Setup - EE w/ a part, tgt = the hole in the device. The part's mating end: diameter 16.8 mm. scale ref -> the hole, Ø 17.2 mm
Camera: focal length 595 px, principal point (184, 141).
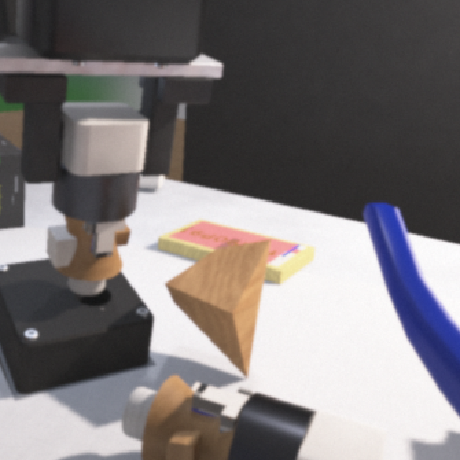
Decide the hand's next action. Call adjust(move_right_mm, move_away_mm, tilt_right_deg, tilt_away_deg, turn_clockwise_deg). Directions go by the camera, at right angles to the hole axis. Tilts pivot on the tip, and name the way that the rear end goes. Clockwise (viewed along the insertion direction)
adjust(3.6, 2.0, 0, 0, 0)
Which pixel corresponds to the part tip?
(86, 285)
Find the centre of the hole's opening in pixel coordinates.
(93, 295)
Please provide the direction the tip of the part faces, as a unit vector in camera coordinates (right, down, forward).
[-0.13, 0.94, 0.32]
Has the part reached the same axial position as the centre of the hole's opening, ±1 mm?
No
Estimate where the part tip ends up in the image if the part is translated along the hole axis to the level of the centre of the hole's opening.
(85, 297)
